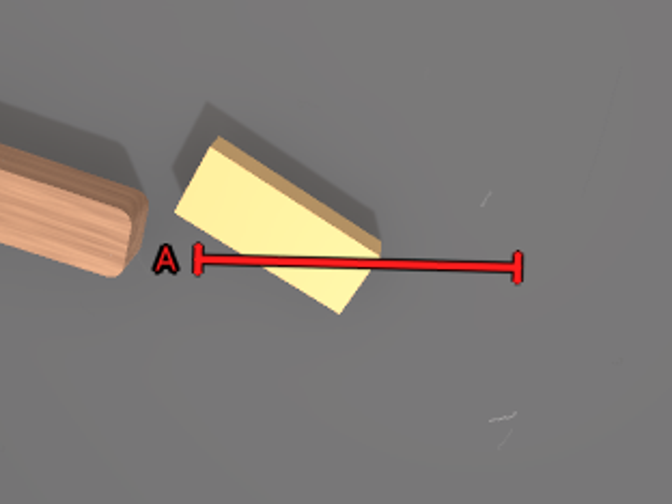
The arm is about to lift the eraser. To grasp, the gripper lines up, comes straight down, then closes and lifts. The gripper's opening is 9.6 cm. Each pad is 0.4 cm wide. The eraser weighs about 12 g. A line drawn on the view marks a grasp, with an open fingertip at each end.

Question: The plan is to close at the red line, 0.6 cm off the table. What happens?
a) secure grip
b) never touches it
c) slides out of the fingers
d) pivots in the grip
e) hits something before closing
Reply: c
